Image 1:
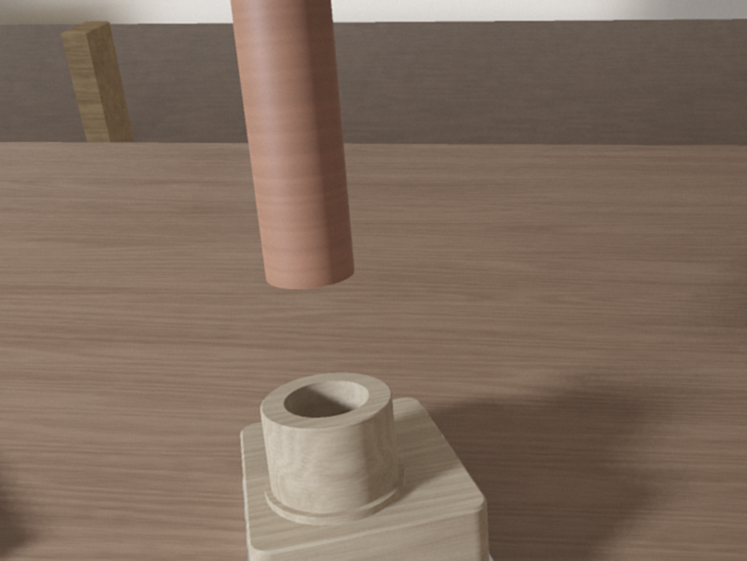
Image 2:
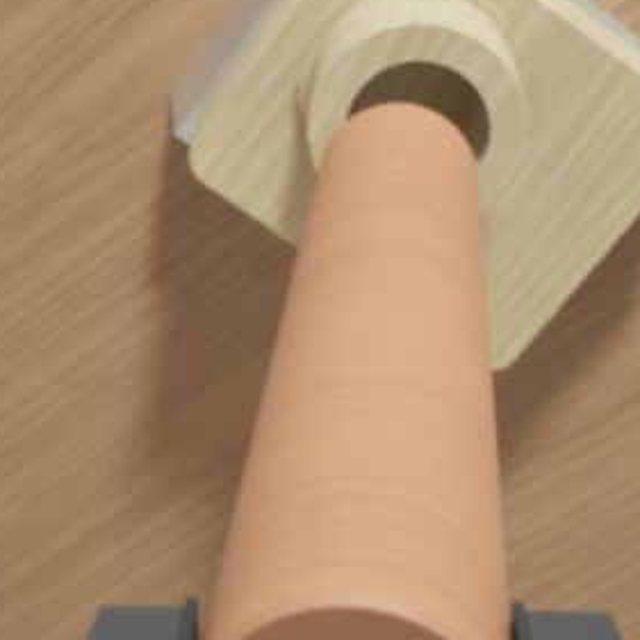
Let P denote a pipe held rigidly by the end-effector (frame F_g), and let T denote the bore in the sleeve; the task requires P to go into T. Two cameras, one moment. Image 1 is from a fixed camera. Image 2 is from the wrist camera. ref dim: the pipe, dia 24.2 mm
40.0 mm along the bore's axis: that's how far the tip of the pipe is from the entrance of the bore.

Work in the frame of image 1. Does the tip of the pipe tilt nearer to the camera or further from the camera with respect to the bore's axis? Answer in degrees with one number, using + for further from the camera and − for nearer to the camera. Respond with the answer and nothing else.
+4
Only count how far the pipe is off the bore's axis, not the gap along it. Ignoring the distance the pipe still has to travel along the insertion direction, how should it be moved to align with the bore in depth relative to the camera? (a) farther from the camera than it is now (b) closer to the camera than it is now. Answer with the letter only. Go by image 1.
a
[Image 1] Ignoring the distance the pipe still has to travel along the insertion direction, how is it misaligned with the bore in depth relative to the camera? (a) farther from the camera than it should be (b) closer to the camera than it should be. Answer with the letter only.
b
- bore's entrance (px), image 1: (326, 398)
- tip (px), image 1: (310, 274)
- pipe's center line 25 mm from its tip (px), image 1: (300, 183)
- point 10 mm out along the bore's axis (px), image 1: (322, 367)
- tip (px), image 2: (397, 180)
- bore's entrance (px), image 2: (417, 131)
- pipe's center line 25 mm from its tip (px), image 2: (392, 233)
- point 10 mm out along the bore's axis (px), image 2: (419, 149)
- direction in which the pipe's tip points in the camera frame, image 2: [0.10, -0.33, 0.94]
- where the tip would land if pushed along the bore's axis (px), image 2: (391, 104)
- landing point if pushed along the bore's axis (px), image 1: (325, 407)
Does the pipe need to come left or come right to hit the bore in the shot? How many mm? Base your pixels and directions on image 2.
Right, 4.0 mm
